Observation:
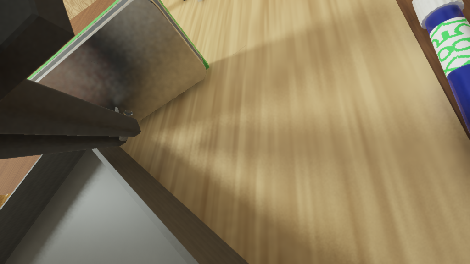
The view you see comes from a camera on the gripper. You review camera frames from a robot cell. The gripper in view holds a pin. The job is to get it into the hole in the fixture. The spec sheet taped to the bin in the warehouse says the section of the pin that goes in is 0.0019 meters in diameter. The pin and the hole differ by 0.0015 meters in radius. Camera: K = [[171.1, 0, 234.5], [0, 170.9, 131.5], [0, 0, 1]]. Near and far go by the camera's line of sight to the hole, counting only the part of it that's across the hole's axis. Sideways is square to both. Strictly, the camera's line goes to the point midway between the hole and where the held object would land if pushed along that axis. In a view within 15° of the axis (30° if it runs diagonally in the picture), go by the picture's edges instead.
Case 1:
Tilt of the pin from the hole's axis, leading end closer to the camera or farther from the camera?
farther
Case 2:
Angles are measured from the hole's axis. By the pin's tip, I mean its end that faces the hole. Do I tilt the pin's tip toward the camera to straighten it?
Yes.
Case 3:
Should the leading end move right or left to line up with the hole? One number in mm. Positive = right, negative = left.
7.1
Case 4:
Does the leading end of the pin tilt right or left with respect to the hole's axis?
left
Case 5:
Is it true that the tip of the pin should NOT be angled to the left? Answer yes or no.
yes
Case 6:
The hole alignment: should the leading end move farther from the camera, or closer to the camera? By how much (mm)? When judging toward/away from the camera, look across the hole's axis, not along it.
farther, 5.8 mm
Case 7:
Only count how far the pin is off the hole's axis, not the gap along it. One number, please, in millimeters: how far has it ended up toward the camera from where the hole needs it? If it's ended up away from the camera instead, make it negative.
+5.8 mm
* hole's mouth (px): (128, 113)
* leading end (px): (115, 106)
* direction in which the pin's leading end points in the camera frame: [-0.53, -0.64, 0.56]
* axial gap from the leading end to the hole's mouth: 1.0 mm
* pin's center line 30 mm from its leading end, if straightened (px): (112, 144)
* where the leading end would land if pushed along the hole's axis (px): (116, 105)
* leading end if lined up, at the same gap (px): (128, 114)
